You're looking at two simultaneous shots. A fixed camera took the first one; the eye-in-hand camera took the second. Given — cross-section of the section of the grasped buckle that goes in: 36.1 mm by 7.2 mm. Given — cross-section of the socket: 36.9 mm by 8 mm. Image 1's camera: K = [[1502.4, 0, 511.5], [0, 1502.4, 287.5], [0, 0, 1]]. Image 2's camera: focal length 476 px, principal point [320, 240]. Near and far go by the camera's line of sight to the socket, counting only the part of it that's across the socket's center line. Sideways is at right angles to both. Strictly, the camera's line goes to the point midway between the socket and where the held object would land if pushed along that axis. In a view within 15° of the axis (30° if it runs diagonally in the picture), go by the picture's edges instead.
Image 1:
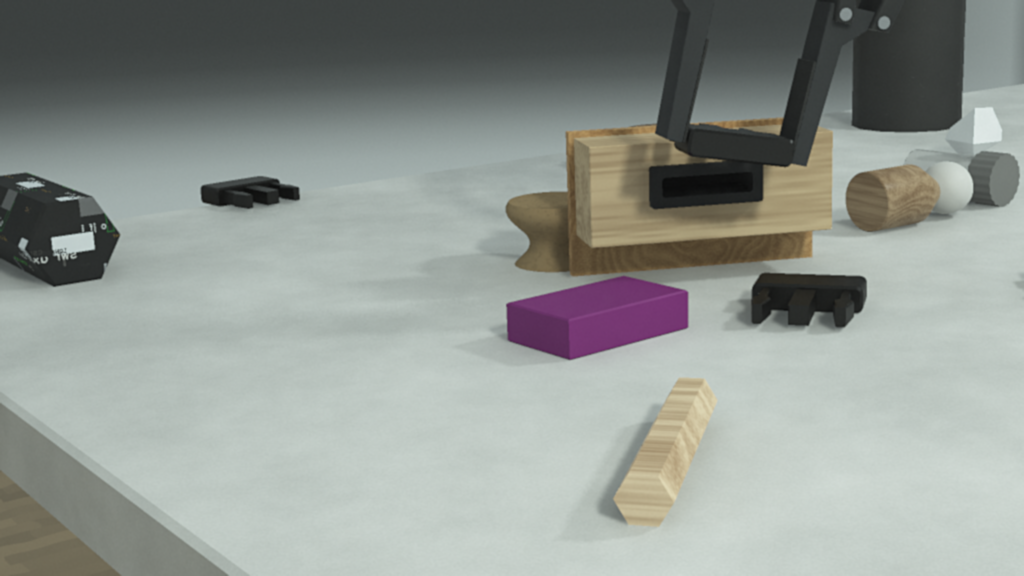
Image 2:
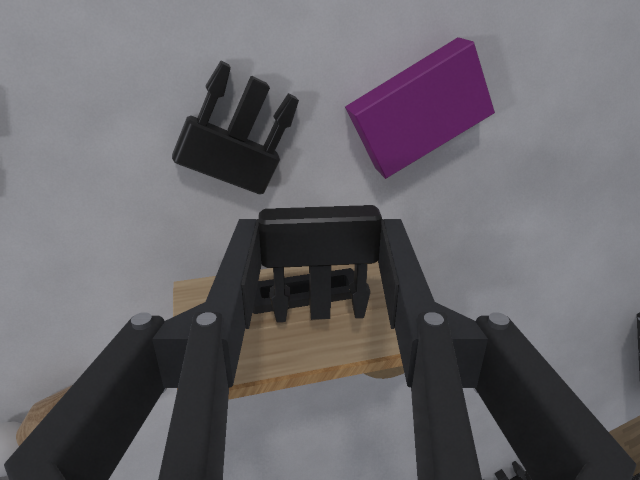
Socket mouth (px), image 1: [707, 184]
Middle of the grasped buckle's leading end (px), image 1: [706, 133]
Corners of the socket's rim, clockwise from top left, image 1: [662, 177], [753, 171], [753, 191], [662, 198]
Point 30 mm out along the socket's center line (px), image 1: [732, 197]
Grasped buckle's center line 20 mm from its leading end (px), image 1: [722, 140]
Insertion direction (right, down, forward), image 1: [-0.18, -0.23, 0.96]
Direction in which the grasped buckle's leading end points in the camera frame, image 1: [-0.18, -0.23, 0.96]
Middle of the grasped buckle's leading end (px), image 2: [319, 314]
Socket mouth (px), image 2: [305, 286]
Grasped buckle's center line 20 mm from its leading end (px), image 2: [319, 269]
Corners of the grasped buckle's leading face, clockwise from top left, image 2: [276, 310], [361, 305], [364, 318], [276, 322]
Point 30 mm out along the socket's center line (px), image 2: [303, 221]
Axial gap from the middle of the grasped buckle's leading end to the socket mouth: 0.001 m
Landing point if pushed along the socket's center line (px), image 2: [319, 316]
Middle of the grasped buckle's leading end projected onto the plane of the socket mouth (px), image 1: [704, 132]

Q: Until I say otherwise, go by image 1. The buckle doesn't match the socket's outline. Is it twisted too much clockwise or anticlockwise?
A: clockwise

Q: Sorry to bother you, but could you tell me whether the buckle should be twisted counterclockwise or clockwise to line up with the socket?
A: Counterclockwise

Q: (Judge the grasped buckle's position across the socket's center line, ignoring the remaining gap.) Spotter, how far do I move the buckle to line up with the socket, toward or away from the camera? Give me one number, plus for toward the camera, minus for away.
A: -10 mm

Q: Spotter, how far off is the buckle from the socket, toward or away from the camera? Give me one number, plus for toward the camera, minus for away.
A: +10 mm

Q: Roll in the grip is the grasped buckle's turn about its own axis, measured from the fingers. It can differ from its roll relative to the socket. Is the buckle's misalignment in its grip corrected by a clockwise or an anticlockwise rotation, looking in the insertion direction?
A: Clockwise

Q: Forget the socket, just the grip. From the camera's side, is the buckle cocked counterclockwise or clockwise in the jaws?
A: counterclockwise

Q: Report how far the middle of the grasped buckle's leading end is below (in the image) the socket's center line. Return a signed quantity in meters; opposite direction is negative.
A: -0.018

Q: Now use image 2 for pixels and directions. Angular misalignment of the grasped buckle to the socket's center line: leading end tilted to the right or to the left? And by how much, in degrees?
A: 0°
